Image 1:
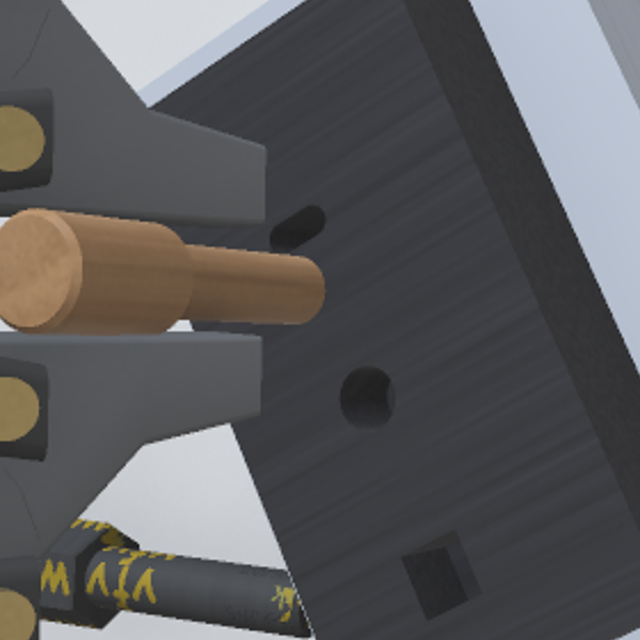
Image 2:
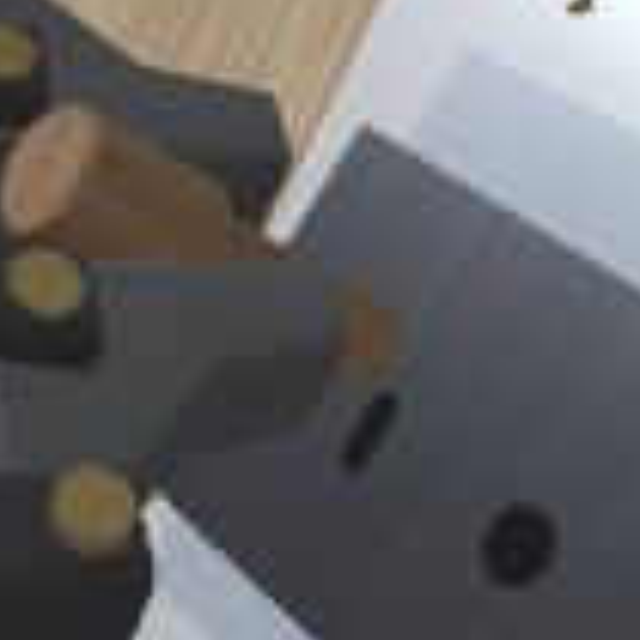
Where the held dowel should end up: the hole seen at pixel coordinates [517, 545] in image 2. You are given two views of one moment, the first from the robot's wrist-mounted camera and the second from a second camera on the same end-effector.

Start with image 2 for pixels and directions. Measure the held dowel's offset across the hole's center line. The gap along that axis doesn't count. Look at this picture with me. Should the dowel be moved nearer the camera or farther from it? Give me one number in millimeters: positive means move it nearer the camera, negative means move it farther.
+6.1 mm
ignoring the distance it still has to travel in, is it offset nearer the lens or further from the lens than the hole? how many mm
further from the lens, 6.1 mm
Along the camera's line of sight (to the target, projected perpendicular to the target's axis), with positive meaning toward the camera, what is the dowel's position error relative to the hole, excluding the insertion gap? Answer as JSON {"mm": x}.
{"mm": -6.1}
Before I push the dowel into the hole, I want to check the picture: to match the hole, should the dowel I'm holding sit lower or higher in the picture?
lower
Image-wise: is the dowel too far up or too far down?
Too far up
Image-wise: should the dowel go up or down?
Down
